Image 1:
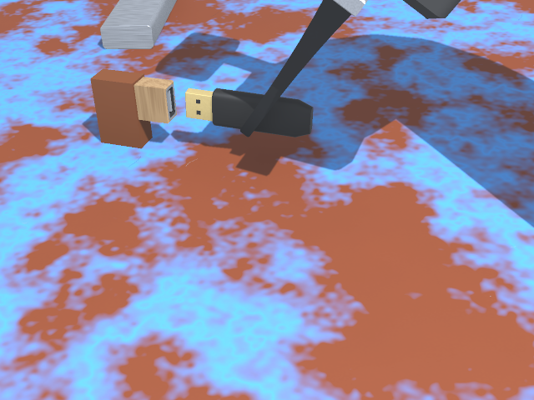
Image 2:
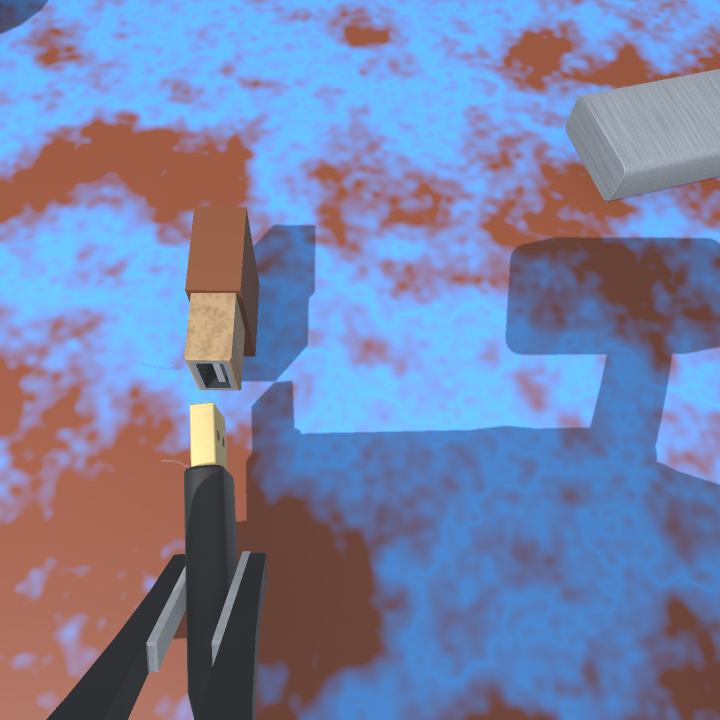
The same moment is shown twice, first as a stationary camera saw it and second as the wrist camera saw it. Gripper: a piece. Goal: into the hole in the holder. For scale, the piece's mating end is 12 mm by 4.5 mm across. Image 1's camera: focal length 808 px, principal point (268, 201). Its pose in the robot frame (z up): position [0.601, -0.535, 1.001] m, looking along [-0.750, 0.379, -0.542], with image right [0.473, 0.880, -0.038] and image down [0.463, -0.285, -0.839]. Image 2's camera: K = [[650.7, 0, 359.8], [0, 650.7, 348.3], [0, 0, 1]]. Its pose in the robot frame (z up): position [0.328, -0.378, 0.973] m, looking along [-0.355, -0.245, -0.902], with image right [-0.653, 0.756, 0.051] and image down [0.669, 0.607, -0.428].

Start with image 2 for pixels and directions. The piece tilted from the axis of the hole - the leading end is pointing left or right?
Left
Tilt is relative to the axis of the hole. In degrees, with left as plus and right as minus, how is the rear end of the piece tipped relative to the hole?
-6.3°
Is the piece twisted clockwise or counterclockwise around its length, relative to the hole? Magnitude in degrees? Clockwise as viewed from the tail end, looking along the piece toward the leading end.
Counterclockwise, 2.3 deg
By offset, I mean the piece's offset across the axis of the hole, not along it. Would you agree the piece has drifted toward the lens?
Yes
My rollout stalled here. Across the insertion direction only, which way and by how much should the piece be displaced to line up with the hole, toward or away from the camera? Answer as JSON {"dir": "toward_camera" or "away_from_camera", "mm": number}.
{"dir": "away_from_camera", "mm": 0.8}
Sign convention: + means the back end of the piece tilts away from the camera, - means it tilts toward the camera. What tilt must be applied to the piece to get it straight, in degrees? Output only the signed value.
-2.9
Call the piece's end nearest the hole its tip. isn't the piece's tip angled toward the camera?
yes
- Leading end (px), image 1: (187, 102)
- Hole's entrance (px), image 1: (171, 102)
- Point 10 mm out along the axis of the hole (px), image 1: (192, 104)
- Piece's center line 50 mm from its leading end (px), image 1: (303, 119)
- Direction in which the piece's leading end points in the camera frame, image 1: [-0.97, -0.16, 0.19]
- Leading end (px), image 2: (208, 411)
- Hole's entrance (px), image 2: (214, 376)
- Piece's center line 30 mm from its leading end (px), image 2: (213, 575)
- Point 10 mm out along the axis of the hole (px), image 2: (210, 424)
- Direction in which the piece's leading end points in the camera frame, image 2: [-0.11, -0.93, 0.36]
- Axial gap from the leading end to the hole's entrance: 7.8 mm
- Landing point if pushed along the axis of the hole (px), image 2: (211, 374)
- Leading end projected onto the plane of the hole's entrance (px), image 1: (170, 100)
